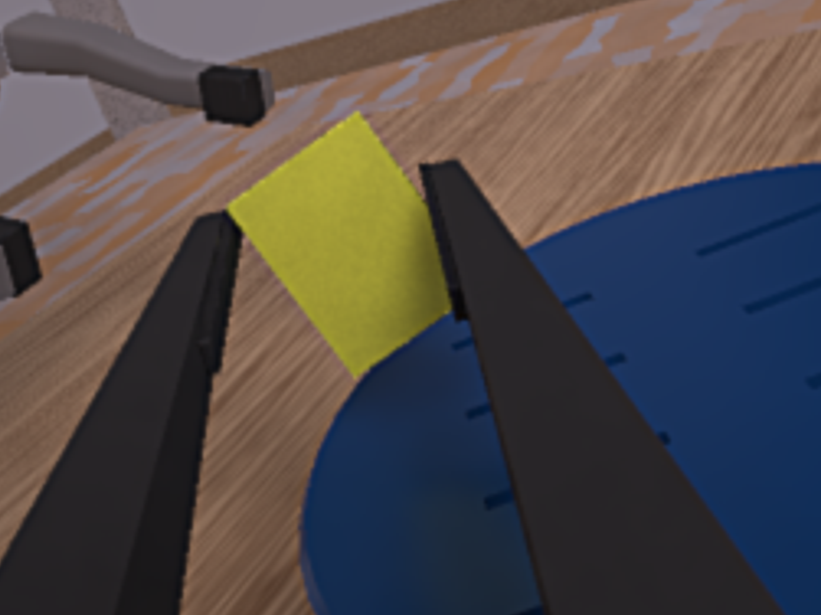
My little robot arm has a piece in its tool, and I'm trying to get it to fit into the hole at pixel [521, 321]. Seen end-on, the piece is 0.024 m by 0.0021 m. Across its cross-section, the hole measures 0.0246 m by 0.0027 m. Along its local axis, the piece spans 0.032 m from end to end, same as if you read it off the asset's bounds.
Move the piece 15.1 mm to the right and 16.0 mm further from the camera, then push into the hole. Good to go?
No. Swing the piece's upper end 14° to the right and 8° nearer to the camera, pivoting on its leading end. Then make that move, and guide it straight in.
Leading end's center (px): [420, 330]
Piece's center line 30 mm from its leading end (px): [299, 169]
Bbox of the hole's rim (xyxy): [451, 291, 593, 351]
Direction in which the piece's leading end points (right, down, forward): [0.59, 0.80, 0.06]
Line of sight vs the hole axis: 63°
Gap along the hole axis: 13.1 mm
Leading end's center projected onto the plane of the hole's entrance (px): [452, 405]
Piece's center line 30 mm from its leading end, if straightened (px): [343, 150]
